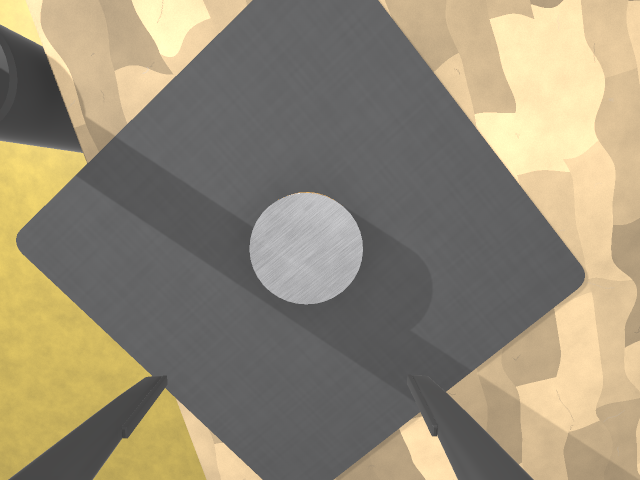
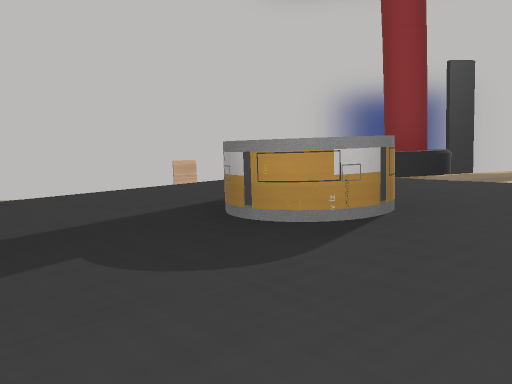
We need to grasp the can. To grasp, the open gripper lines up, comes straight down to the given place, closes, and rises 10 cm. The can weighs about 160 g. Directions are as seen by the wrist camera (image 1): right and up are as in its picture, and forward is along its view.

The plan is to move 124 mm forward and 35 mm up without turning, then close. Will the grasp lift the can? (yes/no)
yes

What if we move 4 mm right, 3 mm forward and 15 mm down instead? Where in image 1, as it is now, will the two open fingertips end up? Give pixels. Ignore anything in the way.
(180, 413) and (414, 412)
